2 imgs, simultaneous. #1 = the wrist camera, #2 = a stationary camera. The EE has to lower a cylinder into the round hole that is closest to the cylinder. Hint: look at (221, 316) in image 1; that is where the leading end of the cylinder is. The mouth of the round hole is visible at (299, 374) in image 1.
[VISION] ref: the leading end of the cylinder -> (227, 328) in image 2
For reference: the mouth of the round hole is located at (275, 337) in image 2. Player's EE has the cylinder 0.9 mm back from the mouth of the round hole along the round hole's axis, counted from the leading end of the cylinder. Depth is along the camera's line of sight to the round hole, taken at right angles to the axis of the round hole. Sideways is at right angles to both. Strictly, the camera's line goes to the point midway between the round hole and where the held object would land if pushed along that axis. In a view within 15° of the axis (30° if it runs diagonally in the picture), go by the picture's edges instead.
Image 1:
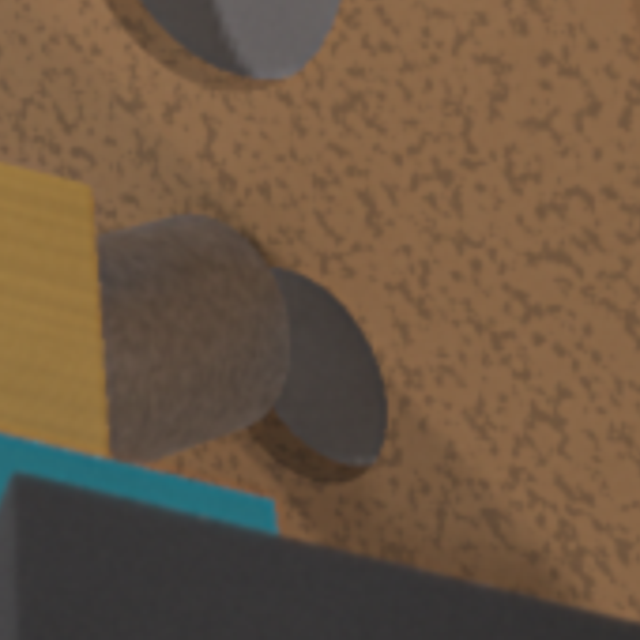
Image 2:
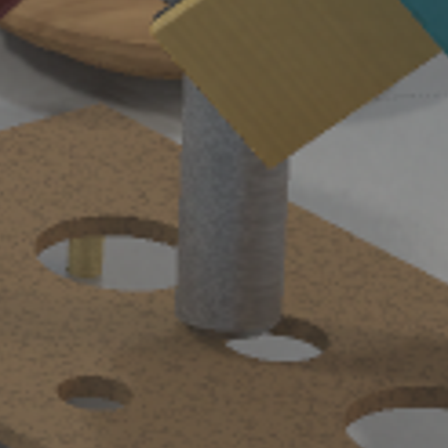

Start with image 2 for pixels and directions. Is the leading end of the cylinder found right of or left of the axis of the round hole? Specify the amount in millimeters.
left, 5.9 mm
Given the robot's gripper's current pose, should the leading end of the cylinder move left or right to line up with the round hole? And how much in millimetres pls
right, 5.9 mm
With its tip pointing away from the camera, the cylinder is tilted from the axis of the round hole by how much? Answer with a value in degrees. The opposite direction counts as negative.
-9
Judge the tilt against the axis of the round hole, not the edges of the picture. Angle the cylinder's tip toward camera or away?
away
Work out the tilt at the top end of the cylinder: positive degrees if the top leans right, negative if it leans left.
-3°
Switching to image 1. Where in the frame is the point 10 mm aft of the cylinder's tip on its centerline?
(122, 347)
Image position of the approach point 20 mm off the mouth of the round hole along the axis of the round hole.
(86, 498)
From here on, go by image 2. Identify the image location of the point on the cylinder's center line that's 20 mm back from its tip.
(234, 176)
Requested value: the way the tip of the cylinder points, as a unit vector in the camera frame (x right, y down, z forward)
[0.02, 0.95, 0.30]
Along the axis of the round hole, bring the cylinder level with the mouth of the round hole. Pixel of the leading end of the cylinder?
(227, 335)
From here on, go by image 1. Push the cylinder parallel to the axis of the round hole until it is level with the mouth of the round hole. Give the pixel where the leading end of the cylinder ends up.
(230, 311)
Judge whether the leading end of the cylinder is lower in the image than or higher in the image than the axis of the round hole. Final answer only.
higher
